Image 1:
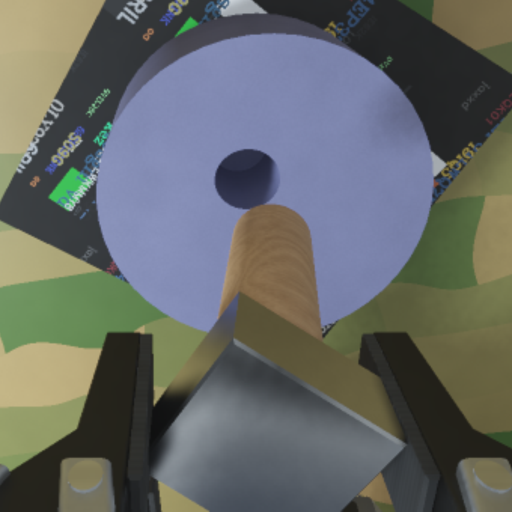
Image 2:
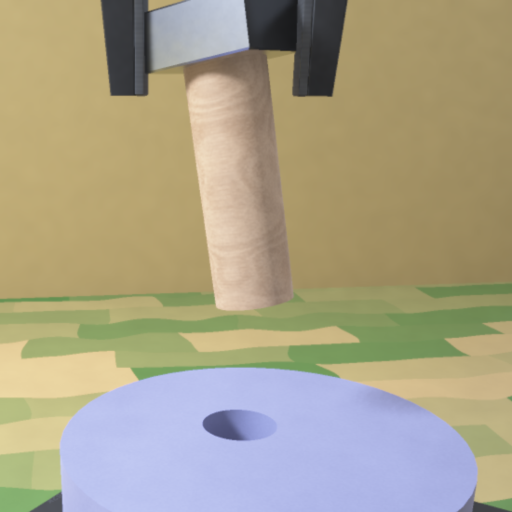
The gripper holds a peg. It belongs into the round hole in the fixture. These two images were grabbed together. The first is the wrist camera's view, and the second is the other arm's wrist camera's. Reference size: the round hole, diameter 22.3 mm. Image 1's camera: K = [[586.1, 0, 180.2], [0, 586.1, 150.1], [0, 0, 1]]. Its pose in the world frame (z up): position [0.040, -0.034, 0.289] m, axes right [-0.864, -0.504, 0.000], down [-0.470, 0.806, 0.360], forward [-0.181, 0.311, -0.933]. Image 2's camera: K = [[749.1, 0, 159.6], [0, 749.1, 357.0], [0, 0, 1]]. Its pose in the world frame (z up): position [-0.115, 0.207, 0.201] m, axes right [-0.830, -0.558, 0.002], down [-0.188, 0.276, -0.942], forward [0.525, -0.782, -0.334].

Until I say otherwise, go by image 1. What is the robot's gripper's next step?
Tilt the peg's back end 8° right and 6° away from the camera, pivoting on its leading end. Move the peg 2.2 mm left and 2.0 mm toward the camera. Then push it straight in.
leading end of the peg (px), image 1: (271, 240)
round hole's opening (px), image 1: (247, 179)
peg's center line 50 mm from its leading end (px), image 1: (267, 349)
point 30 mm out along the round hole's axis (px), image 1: (258, 221)
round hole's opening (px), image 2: (239, 424)
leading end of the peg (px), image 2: (254, 300)
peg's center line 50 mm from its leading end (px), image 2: (231, 115)
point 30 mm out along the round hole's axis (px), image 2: (243, 328)
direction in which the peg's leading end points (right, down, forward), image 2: [0.15, 0.95, 0.26]
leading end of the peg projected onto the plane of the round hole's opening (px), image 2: (248, 426)
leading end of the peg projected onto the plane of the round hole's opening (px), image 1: (255, 183)
